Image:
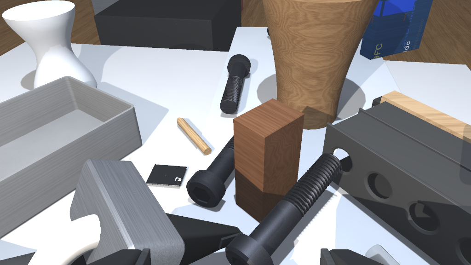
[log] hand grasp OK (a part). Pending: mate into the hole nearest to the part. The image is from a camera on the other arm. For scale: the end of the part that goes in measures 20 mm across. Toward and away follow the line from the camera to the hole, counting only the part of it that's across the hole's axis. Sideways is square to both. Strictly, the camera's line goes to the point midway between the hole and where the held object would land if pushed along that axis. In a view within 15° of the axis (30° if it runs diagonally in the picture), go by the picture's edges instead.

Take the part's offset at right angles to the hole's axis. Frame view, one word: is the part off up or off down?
up
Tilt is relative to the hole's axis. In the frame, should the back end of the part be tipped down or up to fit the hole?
up
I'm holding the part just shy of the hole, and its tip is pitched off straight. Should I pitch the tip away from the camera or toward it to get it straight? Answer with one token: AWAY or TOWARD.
TOWARD
